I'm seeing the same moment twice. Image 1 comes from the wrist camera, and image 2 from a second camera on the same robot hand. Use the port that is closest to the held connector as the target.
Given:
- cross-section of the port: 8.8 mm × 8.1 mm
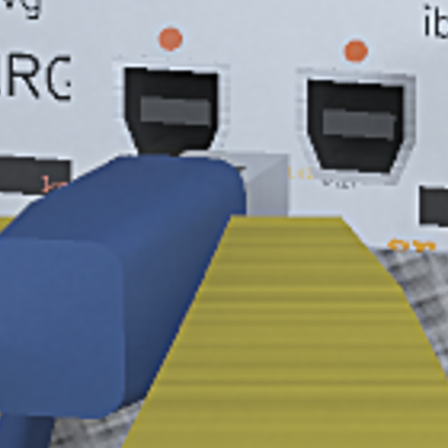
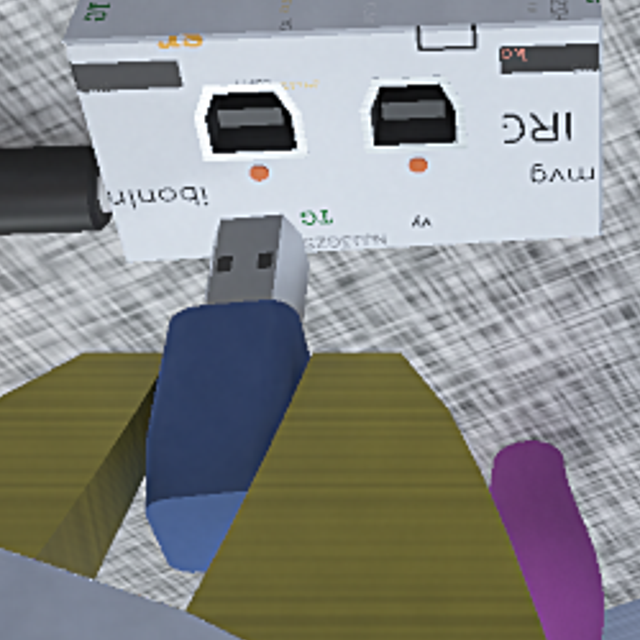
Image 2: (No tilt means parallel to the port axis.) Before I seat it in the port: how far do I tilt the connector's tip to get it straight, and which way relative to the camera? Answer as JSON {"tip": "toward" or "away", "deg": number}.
{"tip": "away", "deg": 4}

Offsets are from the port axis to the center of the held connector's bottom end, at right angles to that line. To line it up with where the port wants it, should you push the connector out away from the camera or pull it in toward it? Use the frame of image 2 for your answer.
Push out

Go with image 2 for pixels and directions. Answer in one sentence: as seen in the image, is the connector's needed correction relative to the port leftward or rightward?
Its needed correction is leftward.

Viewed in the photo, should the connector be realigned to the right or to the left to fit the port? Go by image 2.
Left

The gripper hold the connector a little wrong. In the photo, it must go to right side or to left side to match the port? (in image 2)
Left side

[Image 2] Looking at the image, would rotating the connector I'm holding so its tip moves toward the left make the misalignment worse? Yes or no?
Yes

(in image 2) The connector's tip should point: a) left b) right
b
